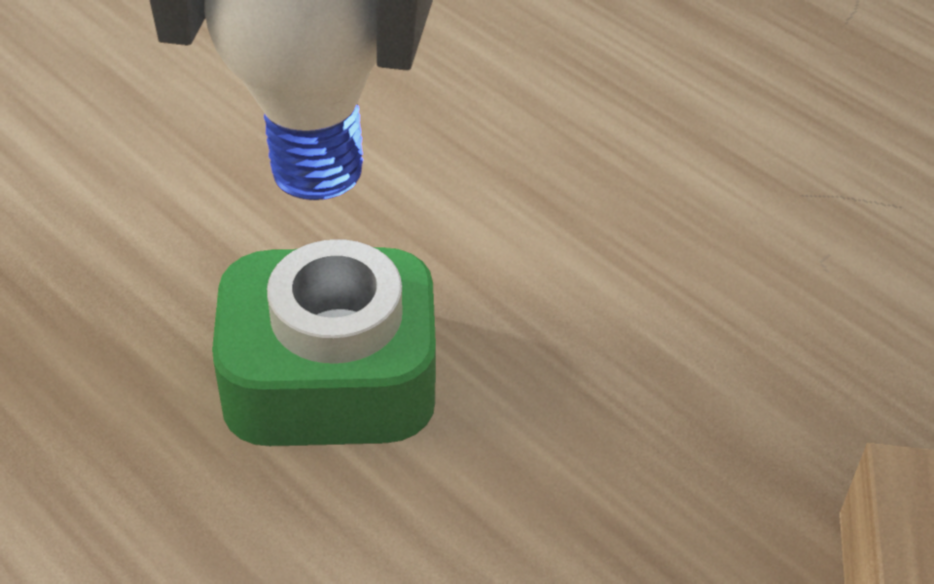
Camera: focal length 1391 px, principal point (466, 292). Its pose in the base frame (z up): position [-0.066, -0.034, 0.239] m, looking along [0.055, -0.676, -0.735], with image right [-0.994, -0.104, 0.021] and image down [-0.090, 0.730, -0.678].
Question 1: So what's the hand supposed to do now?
Move the held light bulb 1.6 mm to the right and 5.7 mm away from the viewer. Then slide it straight in.
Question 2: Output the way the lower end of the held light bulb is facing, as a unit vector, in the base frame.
[-0.03, 0.01, -1.00]
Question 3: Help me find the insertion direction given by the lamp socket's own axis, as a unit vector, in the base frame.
[0.00, 0.00, -1.00]
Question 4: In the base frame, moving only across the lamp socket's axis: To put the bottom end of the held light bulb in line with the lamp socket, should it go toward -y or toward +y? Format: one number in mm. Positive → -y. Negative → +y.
5.9
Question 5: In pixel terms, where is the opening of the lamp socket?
(334, 285)
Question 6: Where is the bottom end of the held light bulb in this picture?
(317, 171)
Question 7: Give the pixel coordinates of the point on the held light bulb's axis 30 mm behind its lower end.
(303, 37)
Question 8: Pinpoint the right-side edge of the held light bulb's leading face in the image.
(359, 168)
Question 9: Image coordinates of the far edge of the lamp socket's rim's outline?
(332, 255)
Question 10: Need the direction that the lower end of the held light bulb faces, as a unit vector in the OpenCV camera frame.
[0.00, 0.69, 0.73]
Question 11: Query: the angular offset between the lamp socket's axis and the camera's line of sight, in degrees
43°
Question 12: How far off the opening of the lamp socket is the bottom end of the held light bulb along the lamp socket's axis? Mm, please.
37.0 mm
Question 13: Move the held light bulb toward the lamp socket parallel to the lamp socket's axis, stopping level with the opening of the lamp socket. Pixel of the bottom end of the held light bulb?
(328, 307)
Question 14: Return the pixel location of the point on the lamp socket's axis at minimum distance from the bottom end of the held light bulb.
(324, 150)
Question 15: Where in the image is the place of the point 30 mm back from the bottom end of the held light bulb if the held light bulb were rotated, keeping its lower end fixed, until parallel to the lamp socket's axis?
(307, 38)
